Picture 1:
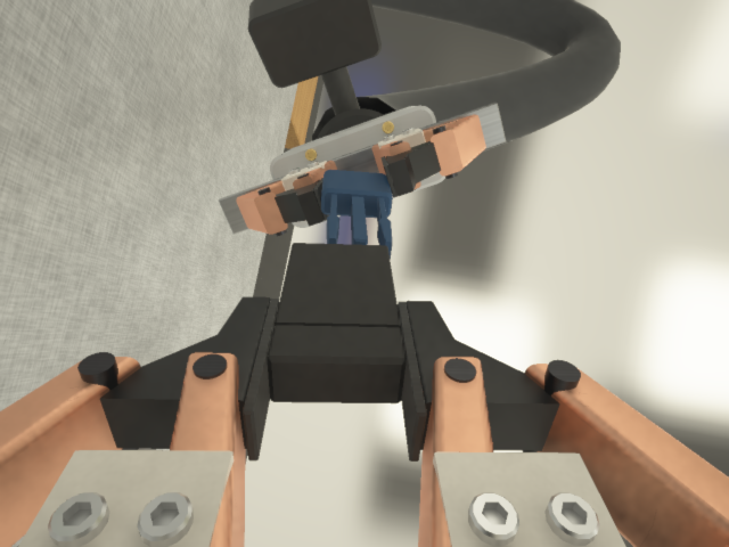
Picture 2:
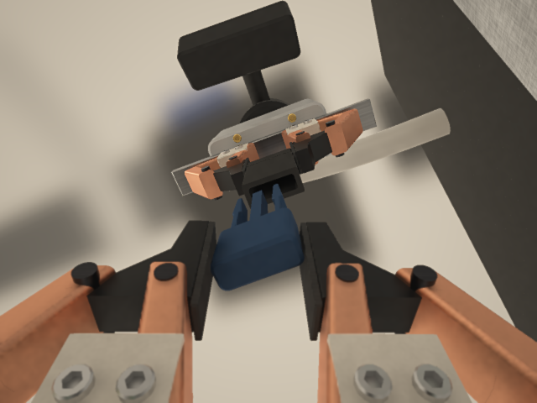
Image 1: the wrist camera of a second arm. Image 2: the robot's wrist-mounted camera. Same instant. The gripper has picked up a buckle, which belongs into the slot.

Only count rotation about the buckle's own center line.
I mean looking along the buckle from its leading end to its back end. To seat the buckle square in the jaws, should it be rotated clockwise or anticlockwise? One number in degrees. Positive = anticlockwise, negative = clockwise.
24
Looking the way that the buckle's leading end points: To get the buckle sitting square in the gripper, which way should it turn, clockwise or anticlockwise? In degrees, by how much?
clockwise, 24 deg
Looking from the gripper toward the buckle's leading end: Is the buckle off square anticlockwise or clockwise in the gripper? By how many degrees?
anticlockwise, 24 deg
